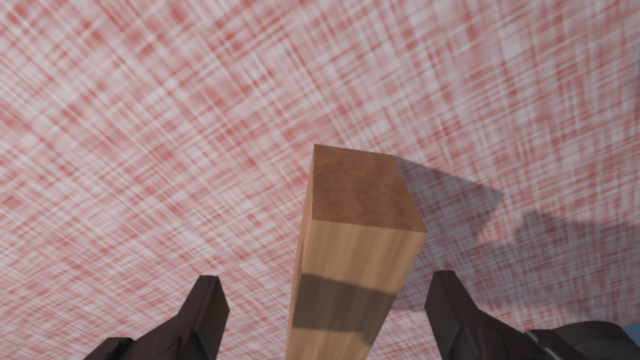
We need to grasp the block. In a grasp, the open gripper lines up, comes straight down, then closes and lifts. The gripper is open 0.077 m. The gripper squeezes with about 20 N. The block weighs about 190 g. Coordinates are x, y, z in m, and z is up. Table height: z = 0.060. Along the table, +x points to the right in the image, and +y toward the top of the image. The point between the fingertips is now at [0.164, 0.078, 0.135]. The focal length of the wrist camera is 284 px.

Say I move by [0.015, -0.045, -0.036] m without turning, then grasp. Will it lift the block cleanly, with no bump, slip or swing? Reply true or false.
true

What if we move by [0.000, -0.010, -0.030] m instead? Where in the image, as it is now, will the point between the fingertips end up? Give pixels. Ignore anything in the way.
[324, 251]

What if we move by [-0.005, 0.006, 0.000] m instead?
[313, 279]

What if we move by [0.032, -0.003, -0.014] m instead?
[400, 267]

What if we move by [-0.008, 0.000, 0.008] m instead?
[303, 311]

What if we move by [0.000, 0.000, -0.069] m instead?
[323, 187]

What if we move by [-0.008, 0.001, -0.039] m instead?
[307, 220]

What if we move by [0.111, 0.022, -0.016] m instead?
[612, 218]
